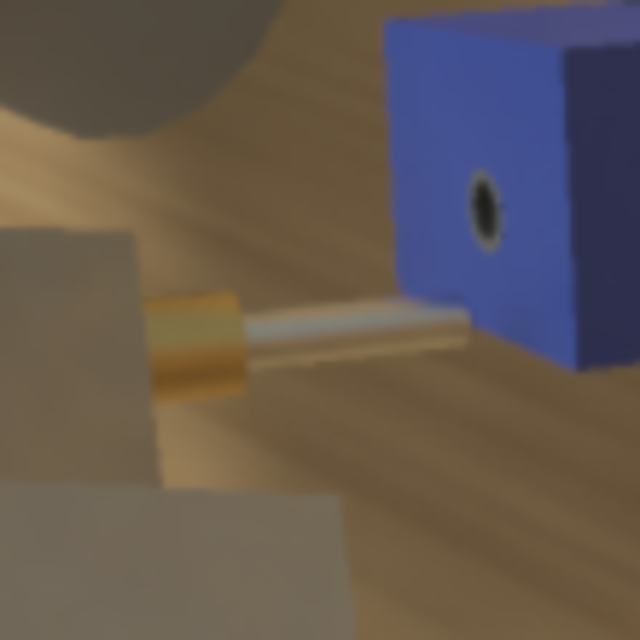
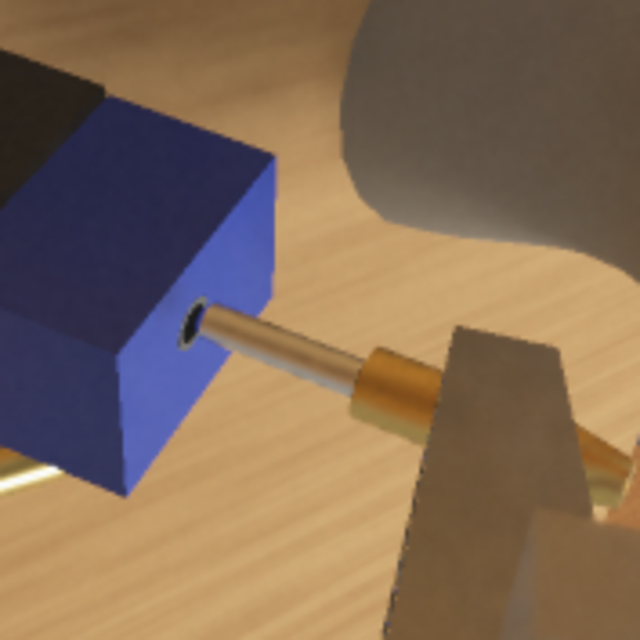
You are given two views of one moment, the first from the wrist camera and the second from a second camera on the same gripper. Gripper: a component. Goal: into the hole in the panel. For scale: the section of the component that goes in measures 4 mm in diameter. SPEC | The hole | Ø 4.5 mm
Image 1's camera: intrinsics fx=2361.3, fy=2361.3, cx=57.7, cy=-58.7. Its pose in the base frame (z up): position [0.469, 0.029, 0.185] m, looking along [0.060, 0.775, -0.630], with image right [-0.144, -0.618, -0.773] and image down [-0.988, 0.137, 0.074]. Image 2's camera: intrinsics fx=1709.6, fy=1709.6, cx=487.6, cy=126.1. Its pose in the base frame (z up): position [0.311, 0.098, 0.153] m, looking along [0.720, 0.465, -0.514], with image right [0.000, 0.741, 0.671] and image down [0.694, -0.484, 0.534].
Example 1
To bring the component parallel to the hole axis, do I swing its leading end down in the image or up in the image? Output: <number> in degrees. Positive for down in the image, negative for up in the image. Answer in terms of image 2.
0
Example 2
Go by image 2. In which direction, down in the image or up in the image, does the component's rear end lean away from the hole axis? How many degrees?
0°
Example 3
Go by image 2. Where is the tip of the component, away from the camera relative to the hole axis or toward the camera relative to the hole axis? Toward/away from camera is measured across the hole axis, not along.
Toward
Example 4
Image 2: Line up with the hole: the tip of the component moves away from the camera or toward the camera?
Away
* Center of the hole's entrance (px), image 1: (485, 211)
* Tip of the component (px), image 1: (466, 317)
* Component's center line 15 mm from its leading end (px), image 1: (271, 338)
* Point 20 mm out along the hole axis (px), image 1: (231, 237)
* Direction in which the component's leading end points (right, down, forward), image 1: [0.97, -0.06, 0.24]
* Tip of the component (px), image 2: (203, 318)
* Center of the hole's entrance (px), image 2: (192, 323)
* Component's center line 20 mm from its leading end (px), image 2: (384, 389)
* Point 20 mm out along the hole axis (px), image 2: (364, 390)
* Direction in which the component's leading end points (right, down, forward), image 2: [-0.92, -0.32, 0.22]
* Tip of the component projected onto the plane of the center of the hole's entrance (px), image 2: (170, 305)
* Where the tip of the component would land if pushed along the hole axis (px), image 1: (514, 312)
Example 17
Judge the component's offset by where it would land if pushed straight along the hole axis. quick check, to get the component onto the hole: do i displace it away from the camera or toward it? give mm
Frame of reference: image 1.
away from the camera, 3 mm
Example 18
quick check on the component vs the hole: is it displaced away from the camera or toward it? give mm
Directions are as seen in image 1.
toward the camera, 3 mm
